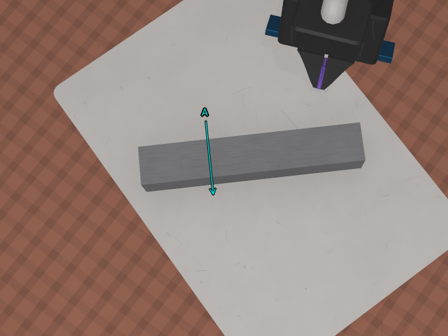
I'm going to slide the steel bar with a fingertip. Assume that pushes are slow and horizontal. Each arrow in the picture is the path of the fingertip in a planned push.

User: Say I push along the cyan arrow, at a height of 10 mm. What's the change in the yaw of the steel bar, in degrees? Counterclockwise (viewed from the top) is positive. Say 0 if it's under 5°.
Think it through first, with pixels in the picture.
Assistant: The push goes from (205, 121) to (213, 194).
In the picture, it goes mostly down.
The center of mass is at (251, 157).
The push's line passes left of the center of mass.
Pushing down, left of the center of mass, turns it counterclockwise.
Answer: 28
